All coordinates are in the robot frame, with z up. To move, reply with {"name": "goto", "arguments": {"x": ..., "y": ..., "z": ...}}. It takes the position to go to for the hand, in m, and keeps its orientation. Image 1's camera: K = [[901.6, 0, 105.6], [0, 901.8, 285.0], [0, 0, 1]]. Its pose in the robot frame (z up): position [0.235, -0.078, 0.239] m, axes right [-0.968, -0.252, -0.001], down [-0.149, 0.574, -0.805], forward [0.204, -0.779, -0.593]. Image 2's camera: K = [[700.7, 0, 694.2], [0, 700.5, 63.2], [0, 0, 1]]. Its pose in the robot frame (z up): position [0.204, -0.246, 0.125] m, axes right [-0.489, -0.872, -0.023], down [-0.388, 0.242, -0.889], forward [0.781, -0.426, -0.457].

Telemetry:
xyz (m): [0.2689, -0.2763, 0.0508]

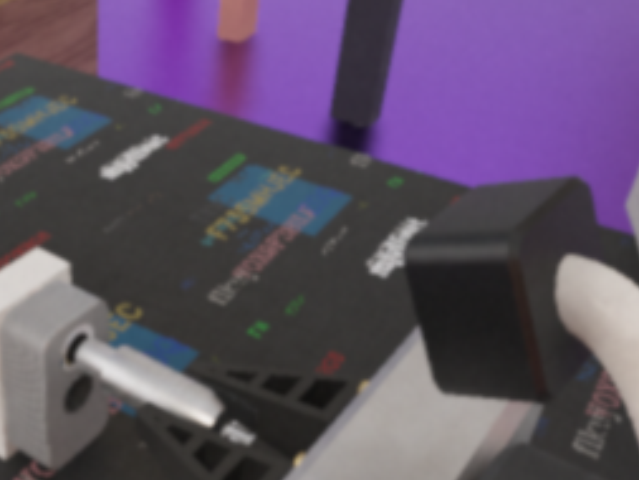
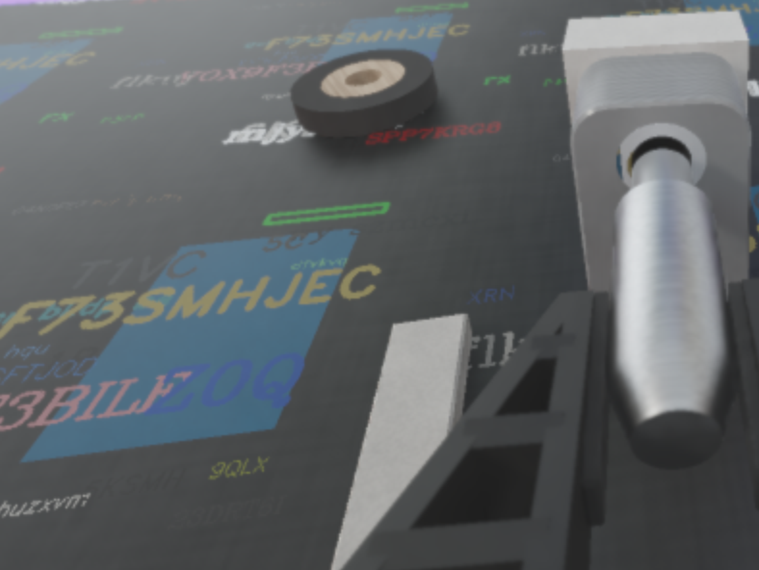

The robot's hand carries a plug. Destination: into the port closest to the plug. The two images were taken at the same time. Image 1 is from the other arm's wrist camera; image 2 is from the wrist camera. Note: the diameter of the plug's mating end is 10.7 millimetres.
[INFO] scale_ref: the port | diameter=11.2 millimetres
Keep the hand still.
{"name": "goto", "arguments": {"x": 0.2689, "y": -0.2763, "z": 0.0508}}

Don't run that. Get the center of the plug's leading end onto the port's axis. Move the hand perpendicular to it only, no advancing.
{"name": "goto", "arguments": {"x": 0.2689, "y": -0.2763, "z": 0.0508}}
